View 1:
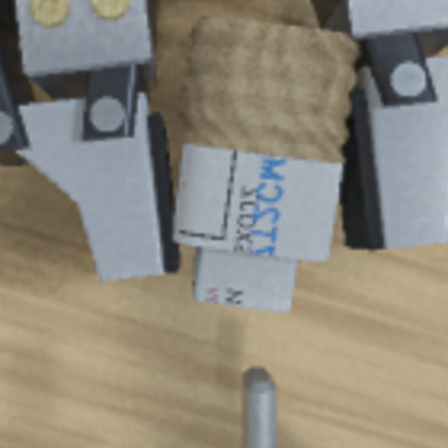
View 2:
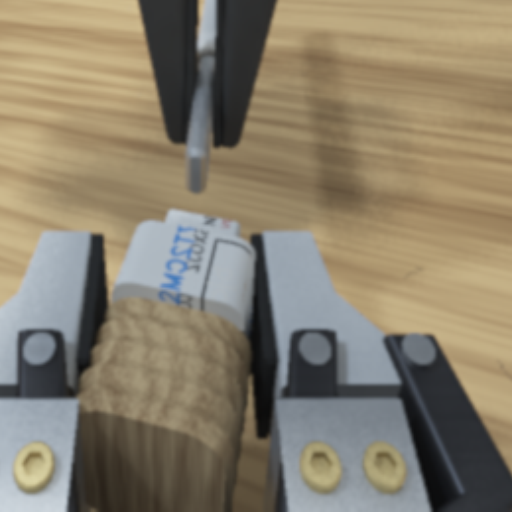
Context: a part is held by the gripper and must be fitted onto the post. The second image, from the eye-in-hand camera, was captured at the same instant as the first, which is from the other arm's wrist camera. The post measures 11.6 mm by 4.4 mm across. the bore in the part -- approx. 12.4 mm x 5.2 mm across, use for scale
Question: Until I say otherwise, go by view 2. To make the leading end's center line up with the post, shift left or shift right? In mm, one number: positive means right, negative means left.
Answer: -3.2

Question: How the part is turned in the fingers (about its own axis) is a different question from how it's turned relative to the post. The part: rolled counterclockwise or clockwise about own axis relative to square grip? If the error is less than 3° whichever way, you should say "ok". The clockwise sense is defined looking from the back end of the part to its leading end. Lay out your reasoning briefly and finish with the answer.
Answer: Across its leading end, its midline runs from (168, 250) to (238, 264)
Square in the fingers, that would run from (168, 250) to (238, 264)
So it's rolled about 0°
=> ok

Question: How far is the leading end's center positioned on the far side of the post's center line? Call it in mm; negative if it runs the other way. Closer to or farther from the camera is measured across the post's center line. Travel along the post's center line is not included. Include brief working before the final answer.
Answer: View 2: leading end at (203, 257), post at (195, 175)
View 1: leading end at (237, 293), post at (259, 373)
Let g be the gap along the axis, d the offset away from view 2's camera, and s the offset to the right in view 2
s ≈ 3.2 mm
In view 2 it looks 14.3 mm out along the axis: 0.68 g + 0.74 d - 0.01 s = 14.3
In view 1 it looks 11.7 mm out along the axis: 0.97 g + 0.25 d = 11.7
Solving: g = 9.3 mm, d = 10.9 mm
=> 10.9

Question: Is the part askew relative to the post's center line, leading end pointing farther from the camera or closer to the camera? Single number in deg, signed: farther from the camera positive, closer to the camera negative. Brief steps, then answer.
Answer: If it were straight, the part would be seen about 48° from end-on
It's seen about 48° from end-on
Its back end leans 48 - 48 = 0°
=> 0

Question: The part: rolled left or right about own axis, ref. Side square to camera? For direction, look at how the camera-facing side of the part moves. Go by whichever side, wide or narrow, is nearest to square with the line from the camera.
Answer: left

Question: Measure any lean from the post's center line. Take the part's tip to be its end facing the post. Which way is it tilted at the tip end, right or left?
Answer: right

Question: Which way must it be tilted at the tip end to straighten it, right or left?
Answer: left

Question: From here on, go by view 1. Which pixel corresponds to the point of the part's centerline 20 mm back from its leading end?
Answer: (256, 159)

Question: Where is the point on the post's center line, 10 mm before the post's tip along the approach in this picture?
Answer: (259, 302)

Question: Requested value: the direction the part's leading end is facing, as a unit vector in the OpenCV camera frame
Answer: [-0.13, 0.98, 0.12]

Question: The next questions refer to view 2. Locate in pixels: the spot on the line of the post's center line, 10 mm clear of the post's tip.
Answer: (190, 214)

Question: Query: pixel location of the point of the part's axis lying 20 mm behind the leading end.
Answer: (178, 353)

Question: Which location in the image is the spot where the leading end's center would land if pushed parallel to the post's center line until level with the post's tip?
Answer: (206, 219)

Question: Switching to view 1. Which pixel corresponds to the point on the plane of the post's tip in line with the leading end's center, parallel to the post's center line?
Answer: (237, 355)

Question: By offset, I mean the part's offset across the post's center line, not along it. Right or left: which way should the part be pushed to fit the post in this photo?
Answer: It should be pushed to the right.
